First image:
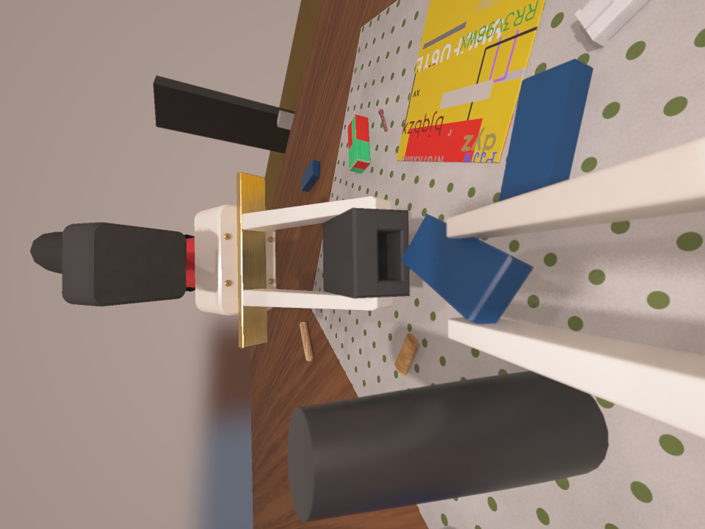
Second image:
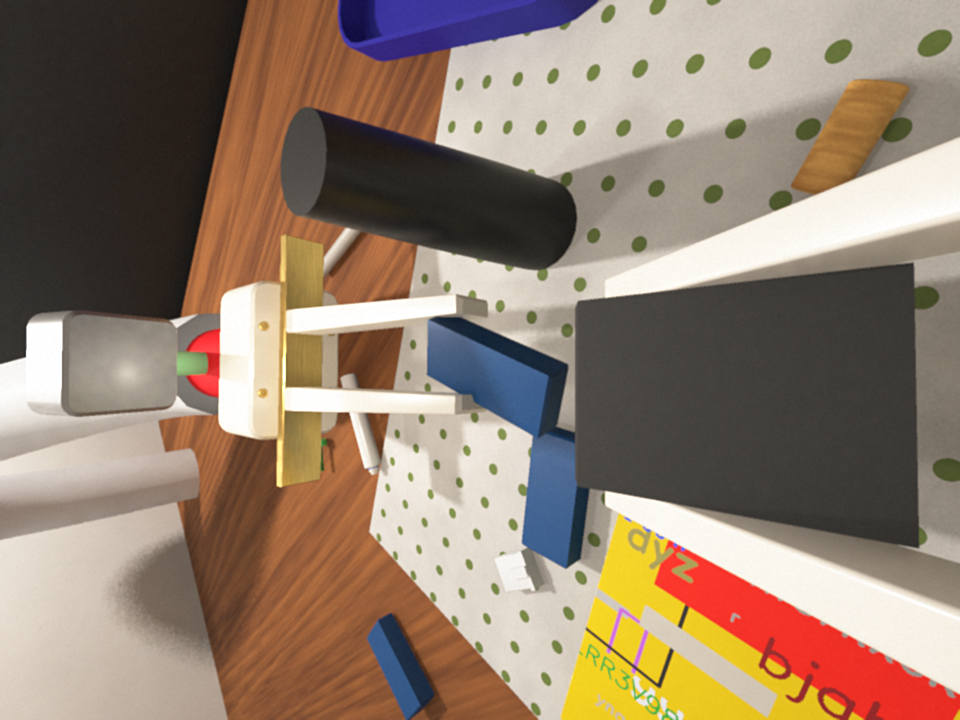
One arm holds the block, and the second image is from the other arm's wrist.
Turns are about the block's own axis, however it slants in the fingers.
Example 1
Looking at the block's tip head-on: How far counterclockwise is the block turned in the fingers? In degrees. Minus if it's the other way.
21.8
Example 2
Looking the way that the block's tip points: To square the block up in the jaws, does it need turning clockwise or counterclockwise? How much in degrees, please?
21.8° counterclockwise
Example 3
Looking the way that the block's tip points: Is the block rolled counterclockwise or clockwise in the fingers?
Clockwise
